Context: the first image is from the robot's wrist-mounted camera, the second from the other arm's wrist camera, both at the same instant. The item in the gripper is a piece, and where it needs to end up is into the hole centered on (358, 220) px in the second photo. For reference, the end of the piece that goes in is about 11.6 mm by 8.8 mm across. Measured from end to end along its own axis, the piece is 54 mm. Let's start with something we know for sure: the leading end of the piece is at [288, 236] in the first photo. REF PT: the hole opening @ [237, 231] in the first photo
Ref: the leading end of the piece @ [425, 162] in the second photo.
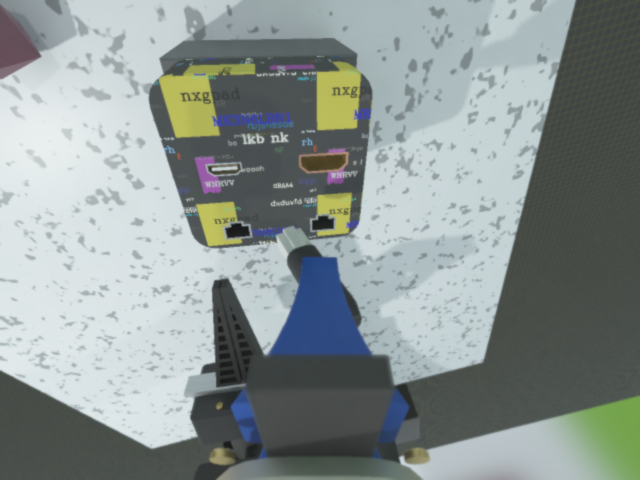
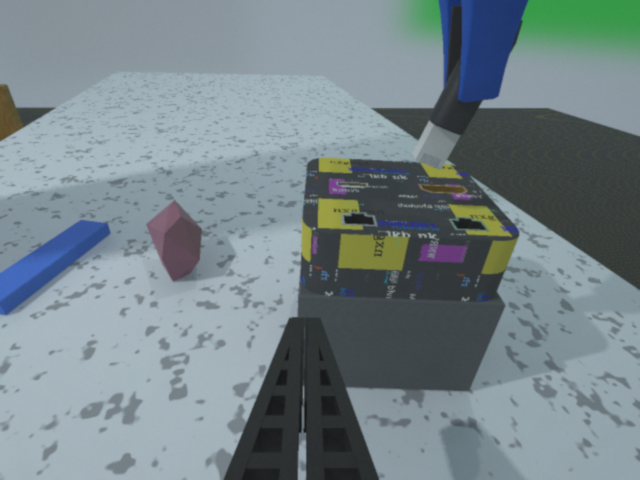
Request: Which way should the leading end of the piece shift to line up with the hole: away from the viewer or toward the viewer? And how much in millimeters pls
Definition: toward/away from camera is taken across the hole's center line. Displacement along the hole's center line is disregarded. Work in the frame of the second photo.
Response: 16.9 mm toward
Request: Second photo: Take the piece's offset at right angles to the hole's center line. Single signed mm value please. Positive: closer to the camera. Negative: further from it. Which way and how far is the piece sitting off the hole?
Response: -16.9
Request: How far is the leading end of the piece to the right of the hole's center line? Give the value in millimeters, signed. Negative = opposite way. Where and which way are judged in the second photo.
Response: 22.7
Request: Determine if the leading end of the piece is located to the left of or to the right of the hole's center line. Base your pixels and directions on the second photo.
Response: Right
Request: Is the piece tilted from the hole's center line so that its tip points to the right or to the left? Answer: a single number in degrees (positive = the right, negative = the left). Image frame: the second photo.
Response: -17
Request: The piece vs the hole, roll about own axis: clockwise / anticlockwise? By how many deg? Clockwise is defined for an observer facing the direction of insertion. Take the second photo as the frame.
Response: 0°
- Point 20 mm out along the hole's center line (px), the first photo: [235, 257]
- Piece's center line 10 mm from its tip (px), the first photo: [297, 249]
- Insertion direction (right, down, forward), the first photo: [-0.15, -0.63, 0.76]
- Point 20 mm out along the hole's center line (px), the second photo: [364, 174]
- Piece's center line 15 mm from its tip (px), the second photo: [445, 127]
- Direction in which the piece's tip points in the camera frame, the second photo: [-0.35, 0.79, 0.50]
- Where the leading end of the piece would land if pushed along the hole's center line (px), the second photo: [415, 210]
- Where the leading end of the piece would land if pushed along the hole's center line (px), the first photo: [285, 210]
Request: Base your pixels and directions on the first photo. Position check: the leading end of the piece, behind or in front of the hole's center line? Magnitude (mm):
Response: 13.9 mm in front
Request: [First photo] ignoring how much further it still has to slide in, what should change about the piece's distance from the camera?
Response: make it farther
